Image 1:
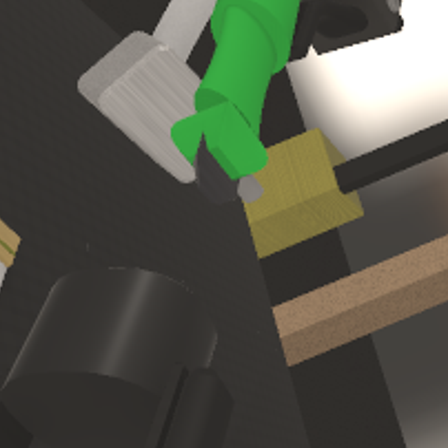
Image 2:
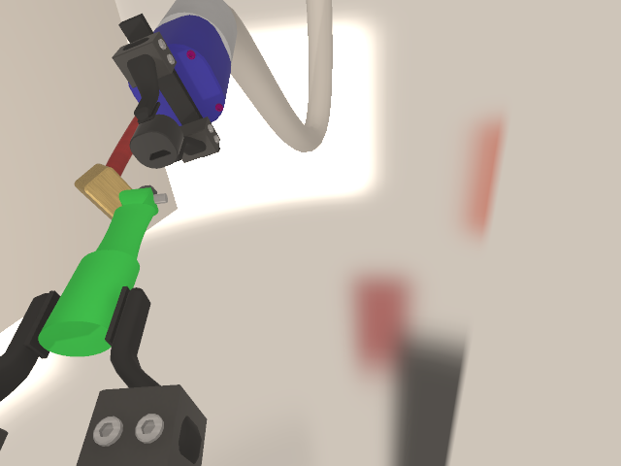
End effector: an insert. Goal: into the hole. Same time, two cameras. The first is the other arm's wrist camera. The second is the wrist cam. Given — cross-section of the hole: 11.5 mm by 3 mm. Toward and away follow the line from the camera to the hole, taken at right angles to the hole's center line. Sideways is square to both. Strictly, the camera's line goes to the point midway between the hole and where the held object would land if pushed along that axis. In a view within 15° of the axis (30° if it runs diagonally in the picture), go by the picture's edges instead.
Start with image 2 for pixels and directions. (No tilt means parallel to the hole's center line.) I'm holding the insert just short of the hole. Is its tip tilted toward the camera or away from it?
Away from the camera.
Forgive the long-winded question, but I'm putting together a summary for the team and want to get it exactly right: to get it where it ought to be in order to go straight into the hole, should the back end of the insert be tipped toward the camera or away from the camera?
Away
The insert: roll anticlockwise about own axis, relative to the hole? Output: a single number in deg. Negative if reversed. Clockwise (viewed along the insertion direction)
-16
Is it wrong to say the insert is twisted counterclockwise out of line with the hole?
Yes
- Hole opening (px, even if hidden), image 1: (159,318)
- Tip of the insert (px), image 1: (206,194)
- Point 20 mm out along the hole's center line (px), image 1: (197,218)
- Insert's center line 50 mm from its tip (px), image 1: (247,47)
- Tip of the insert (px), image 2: (146,186)
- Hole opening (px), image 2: (159,154)
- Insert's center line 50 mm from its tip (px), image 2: (114,258)
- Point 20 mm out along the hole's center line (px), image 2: (149,178)
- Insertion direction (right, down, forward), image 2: [-0.08, -0.70, 0.71]
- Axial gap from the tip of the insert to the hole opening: 25.4 mm
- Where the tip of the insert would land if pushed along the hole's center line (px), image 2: (158,155)
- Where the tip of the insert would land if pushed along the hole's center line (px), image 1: (160,317)
